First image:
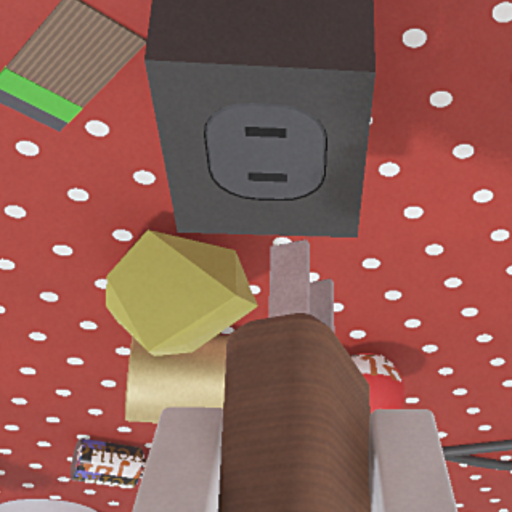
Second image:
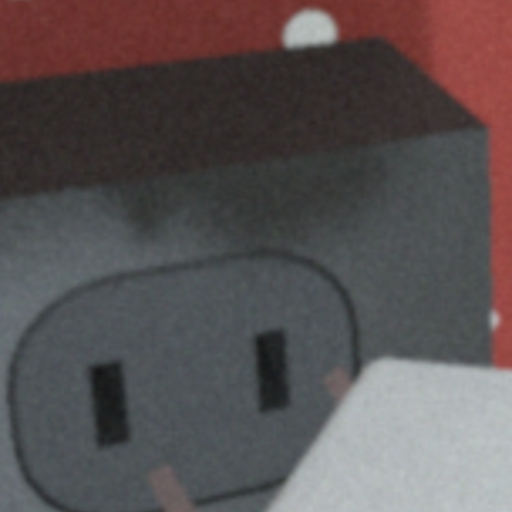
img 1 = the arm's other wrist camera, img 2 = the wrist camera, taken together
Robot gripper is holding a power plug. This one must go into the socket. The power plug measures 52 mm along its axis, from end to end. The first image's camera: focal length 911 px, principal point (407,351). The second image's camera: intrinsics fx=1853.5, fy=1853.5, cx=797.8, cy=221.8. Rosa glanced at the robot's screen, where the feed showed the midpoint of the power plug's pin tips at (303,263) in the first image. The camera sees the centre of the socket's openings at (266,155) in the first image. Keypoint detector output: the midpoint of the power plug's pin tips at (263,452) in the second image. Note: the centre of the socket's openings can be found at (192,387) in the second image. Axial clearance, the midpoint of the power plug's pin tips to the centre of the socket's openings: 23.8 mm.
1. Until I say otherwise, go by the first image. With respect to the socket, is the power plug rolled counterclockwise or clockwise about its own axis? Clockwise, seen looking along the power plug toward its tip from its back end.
Counterclockwise
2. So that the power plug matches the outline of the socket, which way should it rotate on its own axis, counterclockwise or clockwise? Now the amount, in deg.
20° clockwise
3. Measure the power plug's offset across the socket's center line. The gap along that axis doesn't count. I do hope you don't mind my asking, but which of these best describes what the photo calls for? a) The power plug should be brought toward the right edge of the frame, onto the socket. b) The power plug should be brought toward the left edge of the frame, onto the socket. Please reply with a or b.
b
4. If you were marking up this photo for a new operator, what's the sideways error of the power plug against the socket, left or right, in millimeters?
Right, 7 mm
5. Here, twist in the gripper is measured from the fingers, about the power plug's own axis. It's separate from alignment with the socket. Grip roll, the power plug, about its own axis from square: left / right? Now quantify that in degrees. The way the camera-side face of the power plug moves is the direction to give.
20° left
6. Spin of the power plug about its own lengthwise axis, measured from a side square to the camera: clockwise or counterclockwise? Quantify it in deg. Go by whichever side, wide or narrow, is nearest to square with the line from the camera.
20° counterclockwise
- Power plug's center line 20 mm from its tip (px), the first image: (302,367)
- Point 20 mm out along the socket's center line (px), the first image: (263,246)
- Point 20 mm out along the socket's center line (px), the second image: (265,510)
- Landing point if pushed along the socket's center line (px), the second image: (175,310)
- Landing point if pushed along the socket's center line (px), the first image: (305,154)
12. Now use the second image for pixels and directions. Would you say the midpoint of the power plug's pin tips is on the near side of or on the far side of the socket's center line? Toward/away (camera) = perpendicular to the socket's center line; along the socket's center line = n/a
Near side
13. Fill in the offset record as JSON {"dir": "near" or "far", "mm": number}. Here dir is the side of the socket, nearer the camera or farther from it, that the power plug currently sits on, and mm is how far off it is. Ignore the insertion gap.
{"dir": "near", "mm": 7}
